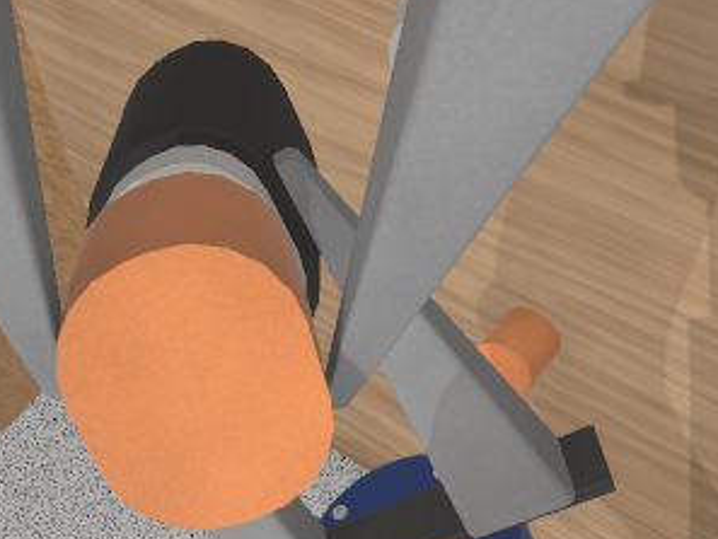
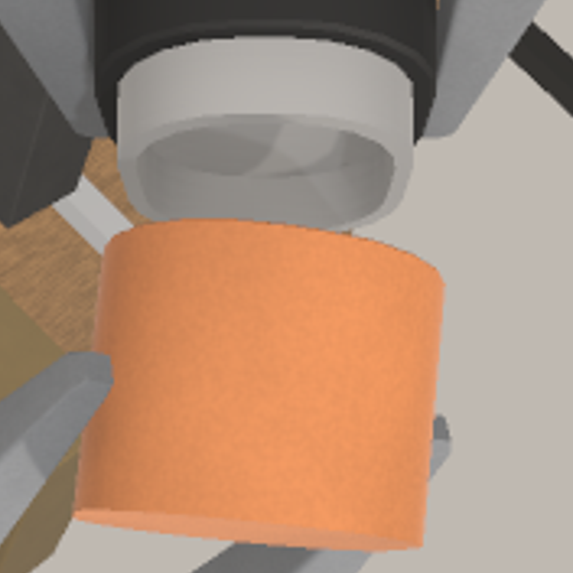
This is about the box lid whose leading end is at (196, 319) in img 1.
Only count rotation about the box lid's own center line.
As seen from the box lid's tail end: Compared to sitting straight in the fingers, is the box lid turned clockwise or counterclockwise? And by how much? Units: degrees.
Counterclockwise, 23°
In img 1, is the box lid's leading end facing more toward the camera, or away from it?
Away
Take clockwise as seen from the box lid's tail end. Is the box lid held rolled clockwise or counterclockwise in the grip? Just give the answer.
Counterclockwise
